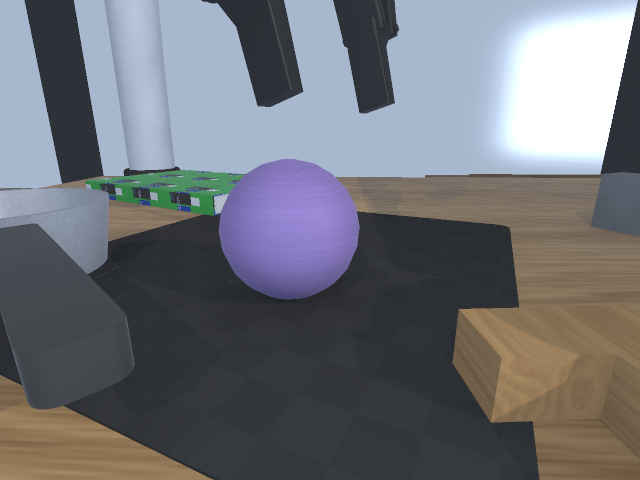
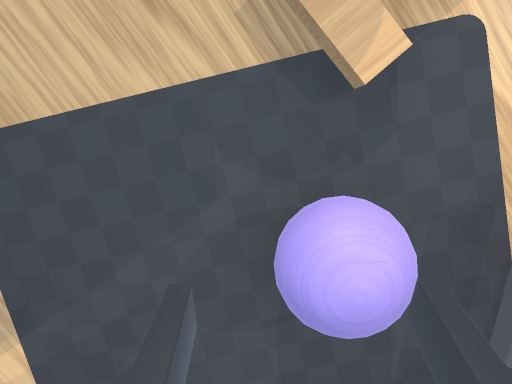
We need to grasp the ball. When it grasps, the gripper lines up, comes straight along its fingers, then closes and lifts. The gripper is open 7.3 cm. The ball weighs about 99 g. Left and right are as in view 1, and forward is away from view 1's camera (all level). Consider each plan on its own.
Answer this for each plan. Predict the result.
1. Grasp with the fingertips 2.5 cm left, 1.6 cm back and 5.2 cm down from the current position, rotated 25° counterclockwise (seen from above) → It's held firmly, and lifts cleanly.
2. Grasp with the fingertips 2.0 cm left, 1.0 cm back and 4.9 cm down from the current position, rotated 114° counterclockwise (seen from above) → It's held firmly, and lifts cleanly.
